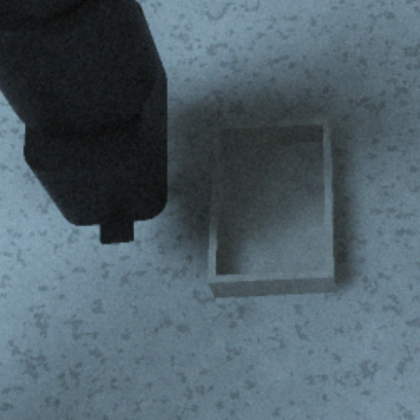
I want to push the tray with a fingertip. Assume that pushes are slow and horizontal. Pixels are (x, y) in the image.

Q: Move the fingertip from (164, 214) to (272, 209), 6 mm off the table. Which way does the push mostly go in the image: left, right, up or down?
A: right

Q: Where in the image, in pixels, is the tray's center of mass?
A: (274, 208)

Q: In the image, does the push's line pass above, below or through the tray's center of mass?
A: Through it

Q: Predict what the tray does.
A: It slides along with almost no turn.
